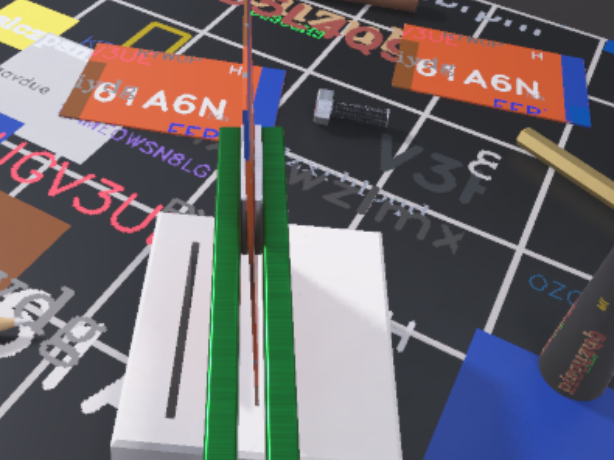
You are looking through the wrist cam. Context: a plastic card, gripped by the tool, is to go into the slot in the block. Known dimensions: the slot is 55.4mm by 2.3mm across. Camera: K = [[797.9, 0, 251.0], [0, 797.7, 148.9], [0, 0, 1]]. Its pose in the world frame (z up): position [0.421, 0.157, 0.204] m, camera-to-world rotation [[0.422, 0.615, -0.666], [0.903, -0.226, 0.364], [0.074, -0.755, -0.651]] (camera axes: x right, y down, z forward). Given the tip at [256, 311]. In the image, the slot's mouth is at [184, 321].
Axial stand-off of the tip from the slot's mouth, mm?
4 mm

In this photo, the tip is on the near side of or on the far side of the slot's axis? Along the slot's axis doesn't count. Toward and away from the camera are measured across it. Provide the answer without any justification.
far side

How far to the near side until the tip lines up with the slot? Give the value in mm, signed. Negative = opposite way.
1

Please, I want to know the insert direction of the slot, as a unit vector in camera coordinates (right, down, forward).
[-0.07, 0.76, 0.65]

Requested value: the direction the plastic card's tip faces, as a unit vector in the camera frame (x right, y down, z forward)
[0.03, 0.76, 0.65]

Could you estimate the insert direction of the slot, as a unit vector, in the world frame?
[0.00, 0.00, -1.00]

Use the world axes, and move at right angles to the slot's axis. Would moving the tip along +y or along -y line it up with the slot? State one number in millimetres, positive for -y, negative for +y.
17

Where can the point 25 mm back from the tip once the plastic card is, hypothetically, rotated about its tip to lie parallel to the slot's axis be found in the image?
[265, 245]

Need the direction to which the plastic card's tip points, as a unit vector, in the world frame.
[0.05, 0.09, -0.99]

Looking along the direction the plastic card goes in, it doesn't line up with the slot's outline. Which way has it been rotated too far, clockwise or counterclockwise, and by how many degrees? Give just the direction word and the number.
counterclockwise 3

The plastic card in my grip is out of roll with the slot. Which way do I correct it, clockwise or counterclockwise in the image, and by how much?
Clockwise, by 3°.

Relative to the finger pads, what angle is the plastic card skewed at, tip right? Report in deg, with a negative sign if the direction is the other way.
2

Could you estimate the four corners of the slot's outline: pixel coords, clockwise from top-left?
[192, 241], [200, 242], [174, 418], [165, 417]

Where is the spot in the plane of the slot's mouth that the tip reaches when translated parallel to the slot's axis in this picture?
[255, 322]

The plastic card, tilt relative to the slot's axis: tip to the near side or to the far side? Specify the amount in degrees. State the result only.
0 deg

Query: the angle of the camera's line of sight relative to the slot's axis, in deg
37 deg
